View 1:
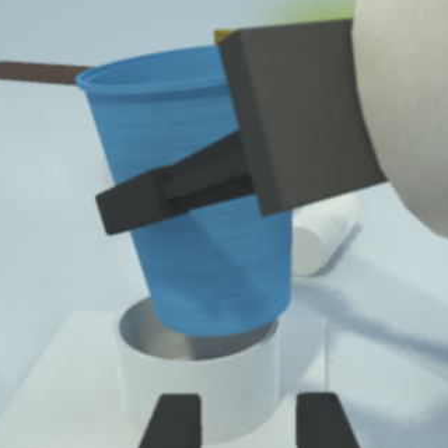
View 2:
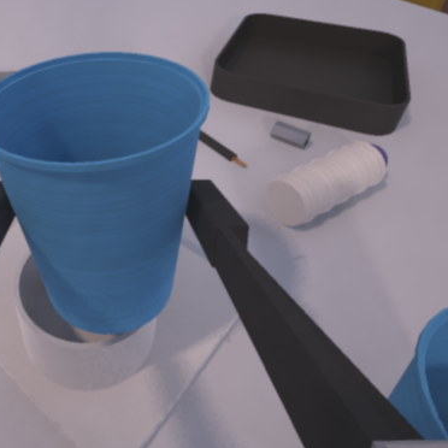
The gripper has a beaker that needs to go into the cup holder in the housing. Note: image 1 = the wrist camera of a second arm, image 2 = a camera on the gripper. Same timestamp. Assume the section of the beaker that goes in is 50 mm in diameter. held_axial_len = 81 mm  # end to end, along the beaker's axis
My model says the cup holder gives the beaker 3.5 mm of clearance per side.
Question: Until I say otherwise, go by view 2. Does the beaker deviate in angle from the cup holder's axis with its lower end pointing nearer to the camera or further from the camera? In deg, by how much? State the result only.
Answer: Nearer, 3°

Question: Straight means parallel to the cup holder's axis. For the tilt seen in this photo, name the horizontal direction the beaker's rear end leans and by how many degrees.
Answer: Left, 4°

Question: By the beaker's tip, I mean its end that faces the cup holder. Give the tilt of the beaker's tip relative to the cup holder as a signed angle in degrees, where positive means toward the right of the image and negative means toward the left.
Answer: +4°

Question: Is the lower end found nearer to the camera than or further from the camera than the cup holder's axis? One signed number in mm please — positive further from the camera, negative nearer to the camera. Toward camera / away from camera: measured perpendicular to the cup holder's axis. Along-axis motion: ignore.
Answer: -5

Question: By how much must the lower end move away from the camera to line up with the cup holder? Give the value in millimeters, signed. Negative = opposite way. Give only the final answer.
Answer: +5
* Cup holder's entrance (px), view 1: (196, 320)
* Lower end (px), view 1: (223, 301)
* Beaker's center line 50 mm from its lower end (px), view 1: (203, 166)
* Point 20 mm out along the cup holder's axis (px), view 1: (192, 270)
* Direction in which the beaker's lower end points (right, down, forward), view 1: [0.11, 0.84, 0.54]
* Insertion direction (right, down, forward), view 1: [0.01, 0.84, 0.54]
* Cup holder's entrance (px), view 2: (87, 278)
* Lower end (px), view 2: (110, 277)
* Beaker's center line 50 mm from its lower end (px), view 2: (99, 180)
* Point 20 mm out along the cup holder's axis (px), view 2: (85, 247)
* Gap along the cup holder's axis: 7 mm
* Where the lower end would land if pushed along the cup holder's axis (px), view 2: (109, 287)
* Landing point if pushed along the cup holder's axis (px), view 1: (224, 317)
